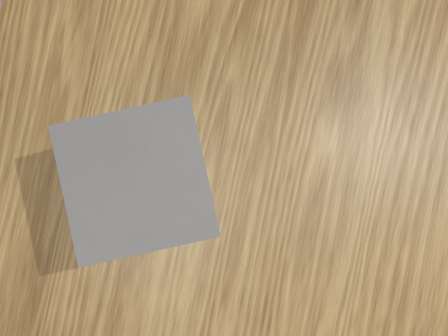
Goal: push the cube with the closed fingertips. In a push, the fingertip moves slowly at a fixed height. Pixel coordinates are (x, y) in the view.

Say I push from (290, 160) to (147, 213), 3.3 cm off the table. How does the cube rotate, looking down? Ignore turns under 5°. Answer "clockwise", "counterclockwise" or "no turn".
clockwise
